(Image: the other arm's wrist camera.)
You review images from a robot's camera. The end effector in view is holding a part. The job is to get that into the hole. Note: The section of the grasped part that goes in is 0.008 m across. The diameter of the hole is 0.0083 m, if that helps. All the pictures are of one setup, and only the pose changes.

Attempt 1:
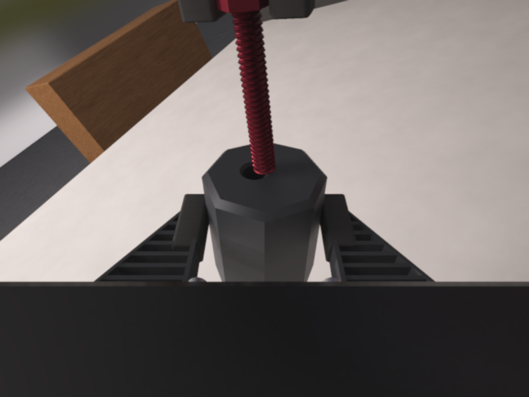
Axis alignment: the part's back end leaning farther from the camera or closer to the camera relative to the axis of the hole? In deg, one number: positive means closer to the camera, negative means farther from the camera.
-2

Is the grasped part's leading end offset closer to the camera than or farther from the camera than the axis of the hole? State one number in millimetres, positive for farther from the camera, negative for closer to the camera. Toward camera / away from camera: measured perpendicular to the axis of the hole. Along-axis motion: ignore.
-1.0

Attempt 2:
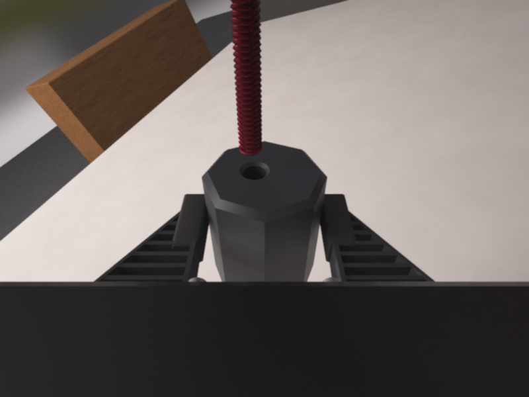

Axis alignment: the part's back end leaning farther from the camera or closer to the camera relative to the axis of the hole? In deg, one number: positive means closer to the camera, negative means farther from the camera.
0

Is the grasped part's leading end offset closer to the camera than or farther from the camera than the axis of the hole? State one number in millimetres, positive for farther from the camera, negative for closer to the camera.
1.7

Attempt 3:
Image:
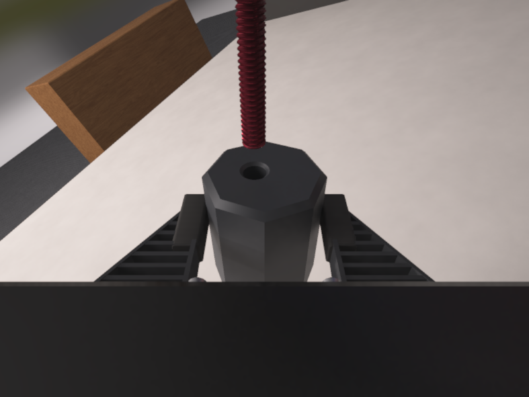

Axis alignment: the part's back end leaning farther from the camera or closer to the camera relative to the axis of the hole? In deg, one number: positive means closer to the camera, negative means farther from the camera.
0

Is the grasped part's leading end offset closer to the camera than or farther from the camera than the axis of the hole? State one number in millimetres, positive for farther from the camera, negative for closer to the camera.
0.0

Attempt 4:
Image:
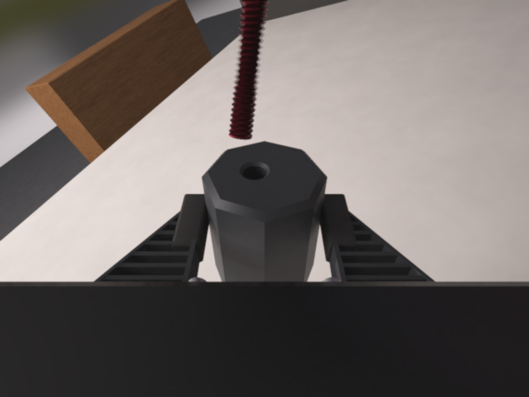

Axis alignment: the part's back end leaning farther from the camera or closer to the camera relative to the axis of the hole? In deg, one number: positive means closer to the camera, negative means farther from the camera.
-19

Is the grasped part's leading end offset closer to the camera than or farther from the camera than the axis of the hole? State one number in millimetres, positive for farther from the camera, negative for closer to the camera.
1.2

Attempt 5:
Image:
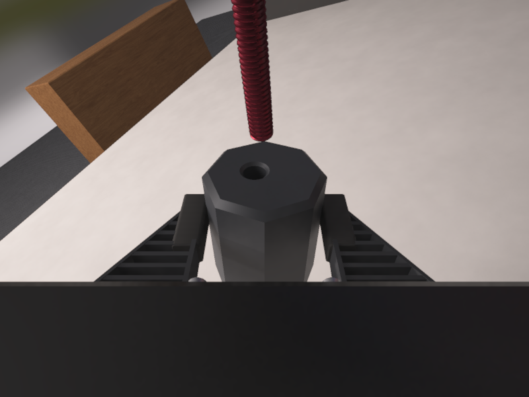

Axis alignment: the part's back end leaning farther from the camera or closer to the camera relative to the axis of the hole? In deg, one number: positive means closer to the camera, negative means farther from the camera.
13

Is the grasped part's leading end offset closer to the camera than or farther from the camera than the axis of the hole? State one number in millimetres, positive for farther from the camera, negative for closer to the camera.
1.1

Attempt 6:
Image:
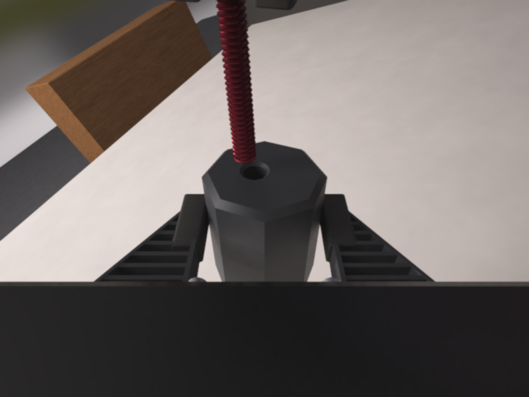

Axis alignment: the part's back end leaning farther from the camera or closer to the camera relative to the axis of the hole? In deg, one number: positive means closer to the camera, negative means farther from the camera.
-1

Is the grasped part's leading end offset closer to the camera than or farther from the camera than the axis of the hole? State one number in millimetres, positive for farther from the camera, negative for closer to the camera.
1.5

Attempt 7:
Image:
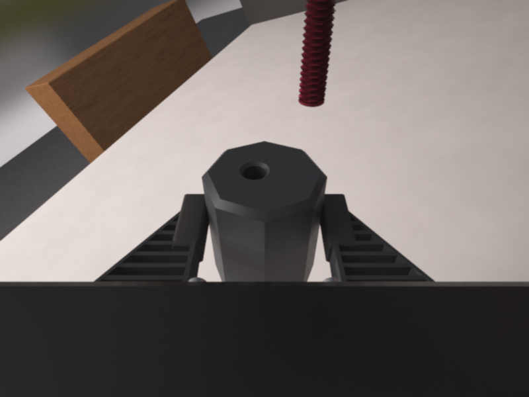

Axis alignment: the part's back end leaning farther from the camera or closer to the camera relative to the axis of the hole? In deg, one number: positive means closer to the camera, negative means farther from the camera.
-4
